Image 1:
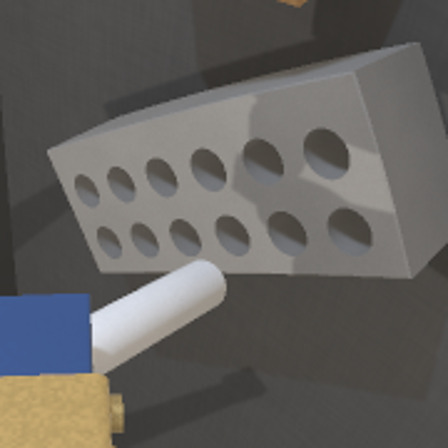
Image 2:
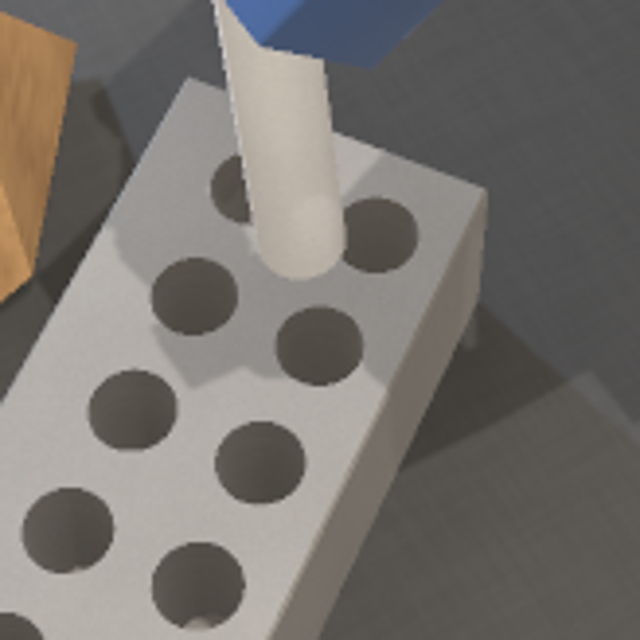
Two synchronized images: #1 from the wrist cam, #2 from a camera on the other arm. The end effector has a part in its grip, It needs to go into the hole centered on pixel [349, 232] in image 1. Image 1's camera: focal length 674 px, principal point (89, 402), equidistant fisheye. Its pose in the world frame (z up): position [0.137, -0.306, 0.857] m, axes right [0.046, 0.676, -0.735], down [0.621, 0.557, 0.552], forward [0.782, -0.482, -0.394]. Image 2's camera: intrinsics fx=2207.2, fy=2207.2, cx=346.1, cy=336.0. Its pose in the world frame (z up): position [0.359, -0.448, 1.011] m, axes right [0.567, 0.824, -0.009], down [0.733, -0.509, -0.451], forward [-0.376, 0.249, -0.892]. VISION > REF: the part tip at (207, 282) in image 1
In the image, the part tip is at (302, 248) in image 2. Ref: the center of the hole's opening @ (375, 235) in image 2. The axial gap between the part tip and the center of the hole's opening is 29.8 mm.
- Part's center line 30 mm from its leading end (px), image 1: (121, 330)
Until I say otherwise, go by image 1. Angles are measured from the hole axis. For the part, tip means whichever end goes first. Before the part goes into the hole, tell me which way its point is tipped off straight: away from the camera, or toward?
Away
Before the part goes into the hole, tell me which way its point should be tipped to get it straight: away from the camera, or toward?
Toward
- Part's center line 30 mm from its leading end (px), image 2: (277, 85)
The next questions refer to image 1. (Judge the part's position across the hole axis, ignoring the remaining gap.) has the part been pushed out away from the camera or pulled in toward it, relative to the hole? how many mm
pushed out away from the camera, 18.3 mm
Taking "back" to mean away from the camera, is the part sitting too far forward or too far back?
too far back
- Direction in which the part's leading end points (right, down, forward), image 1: [0.70, -0.44, 0.57]
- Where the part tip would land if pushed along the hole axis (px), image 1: (281, 229)
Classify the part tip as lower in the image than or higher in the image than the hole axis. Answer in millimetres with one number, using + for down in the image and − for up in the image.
-10.5
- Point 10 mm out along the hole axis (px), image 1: (327, 249)
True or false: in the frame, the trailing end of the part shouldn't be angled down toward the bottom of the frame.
False
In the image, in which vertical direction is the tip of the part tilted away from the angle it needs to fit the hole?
Down
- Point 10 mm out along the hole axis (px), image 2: (375, 200)
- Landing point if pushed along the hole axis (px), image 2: (308, 350)
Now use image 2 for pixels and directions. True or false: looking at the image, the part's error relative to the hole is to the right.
False
